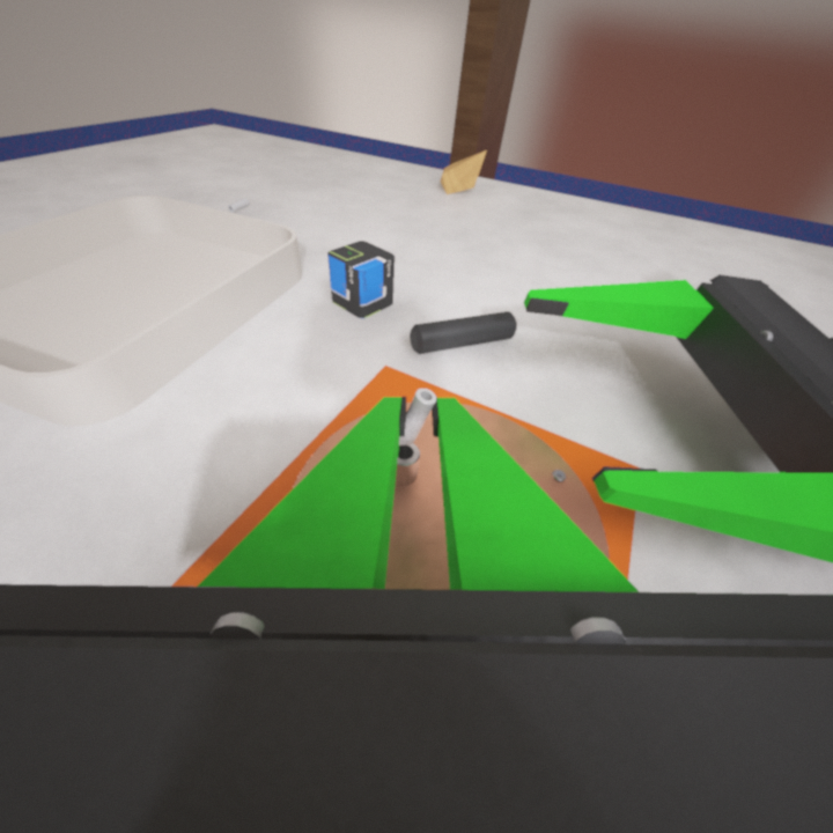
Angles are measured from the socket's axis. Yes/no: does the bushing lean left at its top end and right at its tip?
no

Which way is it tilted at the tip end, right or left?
left
